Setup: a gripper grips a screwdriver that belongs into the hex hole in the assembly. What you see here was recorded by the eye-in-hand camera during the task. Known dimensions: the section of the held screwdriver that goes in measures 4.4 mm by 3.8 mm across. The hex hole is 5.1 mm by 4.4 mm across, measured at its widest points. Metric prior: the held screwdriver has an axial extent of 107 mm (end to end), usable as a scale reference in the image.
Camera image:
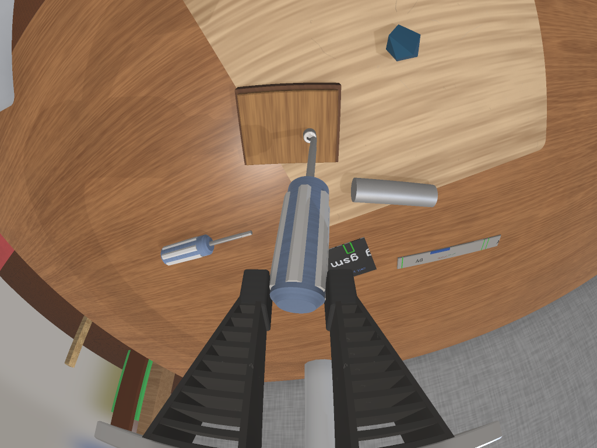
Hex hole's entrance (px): (309, 137)
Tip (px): (313, 138)
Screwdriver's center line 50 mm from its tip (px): (308, 194)
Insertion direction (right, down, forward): [0.00, -0.65, 0.76]
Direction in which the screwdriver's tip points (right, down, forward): [0.10, -0.78, 0.62]
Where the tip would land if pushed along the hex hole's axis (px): (313, 135)
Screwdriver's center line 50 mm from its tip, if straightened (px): (319, 178)
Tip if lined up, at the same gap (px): (310, 140)

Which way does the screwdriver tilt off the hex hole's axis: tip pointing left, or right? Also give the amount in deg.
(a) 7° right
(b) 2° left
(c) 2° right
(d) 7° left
a

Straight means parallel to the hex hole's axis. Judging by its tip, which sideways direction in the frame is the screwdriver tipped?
Right

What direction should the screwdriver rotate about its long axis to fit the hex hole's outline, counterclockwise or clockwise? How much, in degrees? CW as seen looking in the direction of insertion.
Unclear from this view: probably between 5° clockwise and 32° counterclockwise. A closer look or another angle would help.

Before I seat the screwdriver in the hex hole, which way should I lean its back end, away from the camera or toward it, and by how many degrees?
Toward the camera, by 10 degrees.

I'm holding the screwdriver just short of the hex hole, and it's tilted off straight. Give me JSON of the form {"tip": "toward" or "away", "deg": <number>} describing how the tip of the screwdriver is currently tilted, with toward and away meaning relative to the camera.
{"tip": "toward", "deg": 10}

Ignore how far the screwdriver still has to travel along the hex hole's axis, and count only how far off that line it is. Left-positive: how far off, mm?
-2.3 mm

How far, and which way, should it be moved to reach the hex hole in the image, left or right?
2.3 mm left
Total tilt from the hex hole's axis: 12°
